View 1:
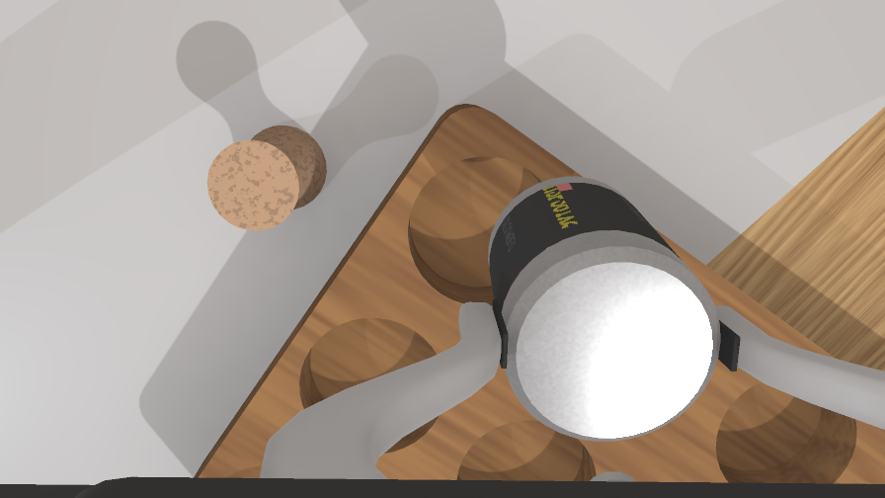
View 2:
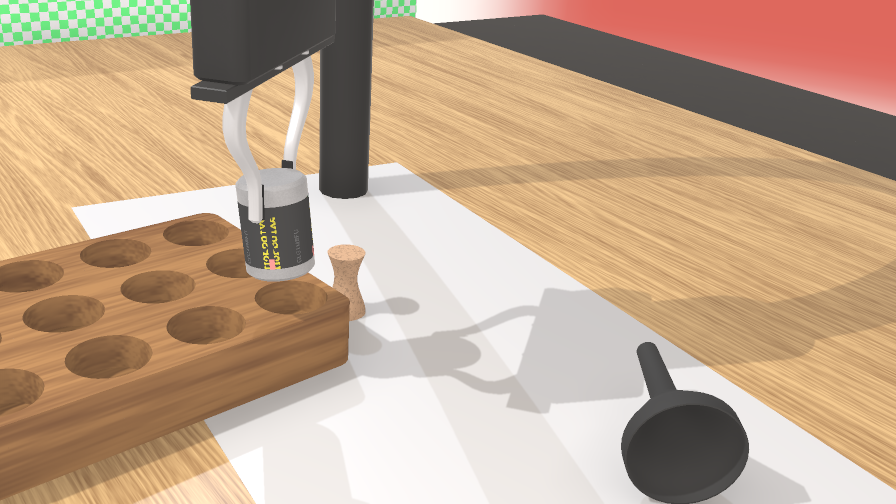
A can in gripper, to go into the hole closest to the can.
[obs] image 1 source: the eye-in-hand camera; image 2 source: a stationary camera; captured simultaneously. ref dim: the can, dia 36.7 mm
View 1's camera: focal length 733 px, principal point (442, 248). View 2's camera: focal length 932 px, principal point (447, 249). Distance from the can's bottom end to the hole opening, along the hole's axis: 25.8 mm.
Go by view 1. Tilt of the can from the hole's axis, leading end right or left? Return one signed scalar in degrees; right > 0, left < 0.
+1
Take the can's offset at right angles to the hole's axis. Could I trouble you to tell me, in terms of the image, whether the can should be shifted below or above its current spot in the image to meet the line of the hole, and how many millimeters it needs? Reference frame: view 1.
Below, 1 mm
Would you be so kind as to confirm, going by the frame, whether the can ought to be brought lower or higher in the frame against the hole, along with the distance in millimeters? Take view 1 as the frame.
Lower, 1 mm
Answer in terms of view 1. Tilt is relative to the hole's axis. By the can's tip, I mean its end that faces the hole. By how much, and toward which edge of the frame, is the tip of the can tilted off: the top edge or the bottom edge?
7° toward the top edge
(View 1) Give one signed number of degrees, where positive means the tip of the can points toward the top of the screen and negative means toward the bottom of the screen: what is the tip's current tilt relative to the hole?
7
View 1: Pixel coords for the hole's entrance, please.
(484, 232)
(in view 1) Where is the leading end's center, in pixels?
(566, 250)
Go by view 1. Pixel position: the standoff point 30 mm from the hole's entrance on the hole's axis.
(494, 258)
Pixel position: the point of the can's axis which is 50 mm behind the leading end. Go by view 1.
(611, 348)
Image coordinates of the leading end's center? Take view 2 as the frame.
(281, 269)
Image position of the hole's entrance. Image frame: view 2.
(291, 297)
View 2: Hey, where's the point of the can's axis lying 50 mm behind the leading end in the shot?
(271, 180)
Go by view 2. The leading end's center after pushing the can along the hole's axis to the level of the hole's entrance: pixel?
(281, 311)
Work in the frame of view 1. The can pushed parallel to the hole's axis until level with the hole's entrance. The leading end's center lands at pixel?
(548, 229)
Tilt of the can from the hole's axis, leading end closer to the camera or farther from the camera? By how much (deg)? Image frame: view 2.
closer, 4°
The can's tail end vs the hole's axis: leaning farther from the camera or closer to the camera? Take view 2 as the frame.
farther
